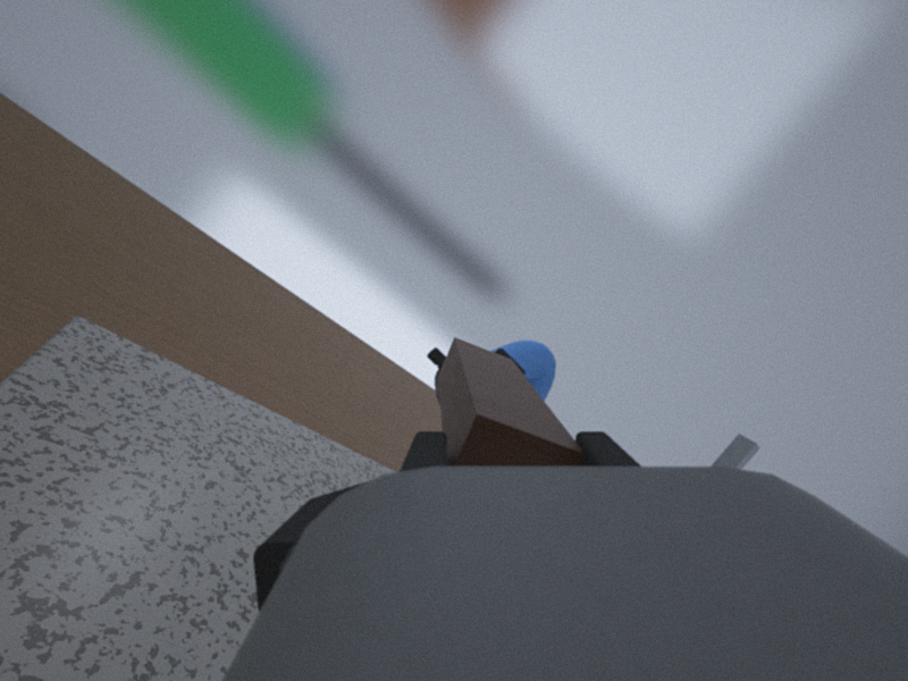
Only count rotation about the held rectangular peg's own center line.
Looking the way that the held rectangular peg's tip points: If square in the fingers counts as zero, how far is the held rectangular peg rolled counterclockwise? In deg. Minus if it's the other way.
-22.3

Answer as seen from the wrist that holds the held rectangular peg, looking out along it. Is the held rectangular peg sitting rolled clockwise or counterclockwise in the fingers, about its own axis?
Clockwise

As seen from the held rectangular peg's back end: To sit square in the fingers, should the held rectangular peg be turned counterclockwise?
Yes
